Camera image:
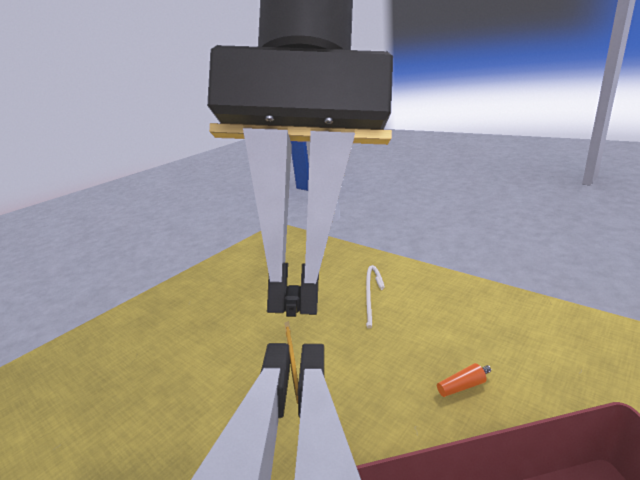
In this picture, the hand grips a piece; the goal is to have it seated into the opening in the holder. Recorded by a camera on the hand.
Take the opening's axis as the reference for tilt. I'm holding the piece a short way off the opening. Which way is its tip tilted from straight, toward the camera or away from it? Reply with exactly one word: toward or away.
toward
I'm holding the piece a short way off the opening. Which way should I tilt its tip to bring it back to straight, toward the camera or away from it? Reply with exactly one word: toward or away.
away
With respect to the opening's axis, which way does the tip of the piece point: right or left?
Left
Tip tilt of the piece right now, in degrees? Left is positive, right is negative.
+11°
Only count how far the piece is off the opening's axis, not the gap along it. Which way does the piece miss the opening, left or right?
left
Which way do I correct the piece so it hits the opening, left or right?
right
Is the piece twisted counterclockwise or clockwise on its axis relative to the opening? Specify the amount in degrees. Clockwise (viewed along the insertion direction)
Hard to tell from this view: somewhere between 24 deg clockwise and 10 deg counterclockwise. A closer look or another angle would help.
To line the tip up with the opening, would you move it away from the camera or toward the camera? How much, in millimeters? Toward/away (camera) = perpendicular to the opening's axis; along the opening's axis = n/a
Away, 2 mm
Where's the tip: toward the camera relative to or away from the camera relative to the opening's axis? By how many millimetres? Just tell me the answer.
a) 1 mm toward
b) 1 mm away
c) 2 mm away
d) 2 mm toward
d
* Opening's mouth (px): [291, 311]
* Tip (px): [286, 324]
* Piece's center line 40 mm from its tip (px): [295, 379]
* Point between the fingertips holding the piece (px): [296, 357]
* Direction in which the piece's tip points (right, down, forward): [-0.17, -0.41, 0.90]
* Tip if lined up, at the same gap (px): [288, 328]
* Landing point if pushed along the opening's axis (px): [289, 307]
